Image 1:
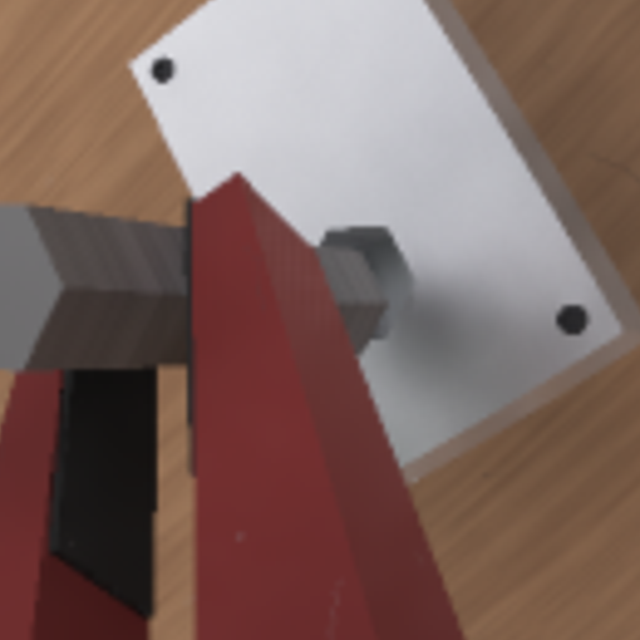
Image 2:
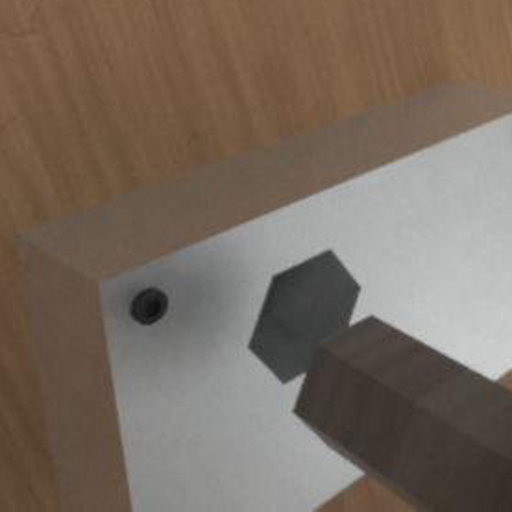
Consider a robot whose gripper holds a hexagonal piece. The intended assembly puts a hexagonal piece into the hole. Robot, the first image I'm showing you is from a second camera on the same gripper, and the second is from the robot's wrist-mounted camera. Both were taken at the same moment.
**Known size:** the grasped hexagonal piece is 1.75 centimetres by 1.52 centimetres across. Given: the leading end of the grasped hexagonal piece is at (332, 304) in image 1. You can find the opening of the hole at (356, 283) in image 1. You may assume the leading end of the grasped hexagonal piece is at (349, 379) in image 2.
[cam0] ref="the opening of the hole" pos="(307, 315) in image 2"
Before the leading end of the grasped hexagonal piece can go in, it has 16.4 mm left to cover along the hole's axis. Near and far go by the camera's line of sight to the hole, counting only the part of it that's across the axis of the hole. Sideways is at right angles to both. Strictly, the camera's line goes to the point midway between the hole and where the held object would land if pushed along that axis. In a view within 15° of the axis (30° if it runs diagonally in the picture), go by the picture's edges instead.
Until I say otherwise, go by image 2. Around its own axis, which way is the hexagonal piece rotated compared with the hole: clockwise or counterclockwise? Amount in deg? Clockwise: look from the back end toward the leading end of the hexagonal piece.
0°

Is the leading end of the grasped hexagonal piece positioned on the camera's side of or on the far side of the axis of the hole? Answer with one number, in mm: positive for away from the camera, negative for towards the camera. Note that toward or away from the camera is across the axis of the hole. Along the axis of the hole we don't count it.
-3.1

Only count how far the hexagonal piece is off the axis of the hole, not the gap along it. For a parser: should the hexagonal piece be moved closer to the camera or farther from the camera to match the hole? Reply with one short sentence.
It should be moved farther from the camera.

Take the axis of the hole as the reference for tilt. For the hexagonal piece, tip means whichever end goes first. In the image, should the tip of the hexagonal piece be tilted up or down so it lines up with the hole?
down

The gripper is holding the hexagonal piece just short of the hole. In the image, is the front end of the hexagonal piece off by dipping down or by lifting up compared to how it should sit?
up
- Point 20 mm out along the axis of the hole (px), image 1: (298, 273)
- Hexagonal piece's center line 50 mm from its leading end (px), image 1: (147, 296)
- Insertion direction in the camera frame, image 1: [0.55, 0.22, 0.81]
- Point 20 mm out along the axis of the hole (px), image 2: (398, 362)
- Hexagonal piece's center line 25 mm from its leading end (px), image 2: (477, 459)
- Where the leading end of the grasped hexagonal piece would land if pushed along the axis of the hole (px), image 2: (276, 338)
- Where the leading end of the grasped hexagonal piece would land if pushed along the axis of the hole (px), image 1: (377, 310)

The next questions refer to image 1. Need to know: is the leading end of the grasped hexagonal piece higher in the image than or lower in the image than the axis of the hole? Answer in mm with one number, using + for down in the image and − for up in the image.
+3.7

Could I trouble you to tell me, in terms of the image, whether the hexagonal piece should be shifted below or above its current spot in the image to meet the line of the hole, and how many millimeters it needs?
Above, 3.7 mm
